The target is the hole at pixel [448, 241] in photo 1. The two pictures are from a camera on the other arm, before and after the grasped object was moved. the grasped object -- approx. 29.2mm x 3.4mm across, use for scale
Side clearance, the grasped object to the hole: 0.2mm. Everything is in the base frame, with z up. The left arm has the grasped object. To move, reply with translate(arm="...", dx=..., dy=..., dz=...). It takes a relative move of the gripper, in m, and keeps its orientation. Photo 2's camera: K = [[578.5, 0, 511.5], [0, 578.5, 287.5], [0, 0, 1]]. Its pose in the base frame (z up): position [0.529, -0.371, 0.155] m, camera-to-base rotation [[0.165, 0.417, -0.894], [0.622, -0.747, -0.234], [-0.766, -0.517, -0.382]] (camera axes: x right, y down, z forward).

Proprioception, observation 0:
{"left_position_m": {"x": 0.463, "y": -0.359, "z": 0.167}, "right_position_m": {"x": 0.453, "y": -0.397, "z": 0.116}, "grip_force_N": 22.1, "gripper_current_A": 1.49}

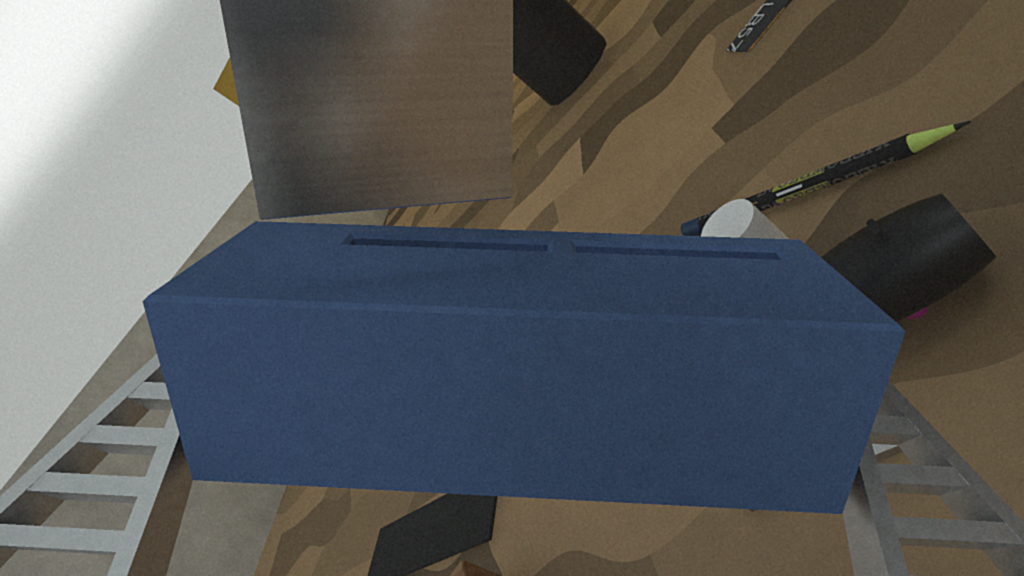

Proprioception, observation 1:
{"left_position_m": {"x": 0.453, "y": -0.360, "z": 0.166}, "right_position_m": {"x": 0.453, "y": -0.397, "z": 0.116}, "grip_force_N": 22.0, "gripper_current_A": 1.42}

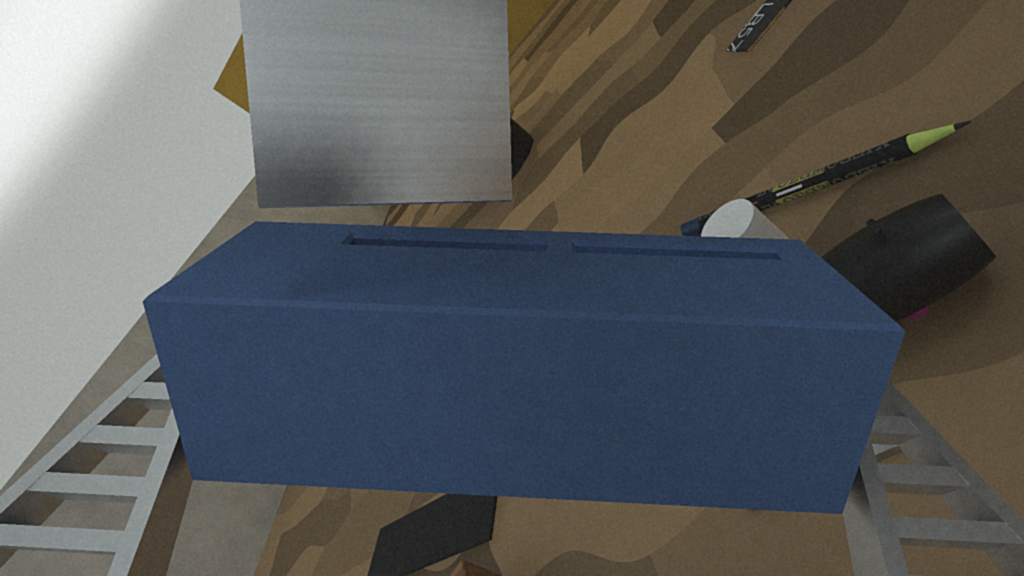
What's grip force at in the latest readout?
22.0 N
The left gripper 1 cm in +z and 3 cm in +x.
translate(arm="left", dx=0.030, dy=0.000, dz=0.010)
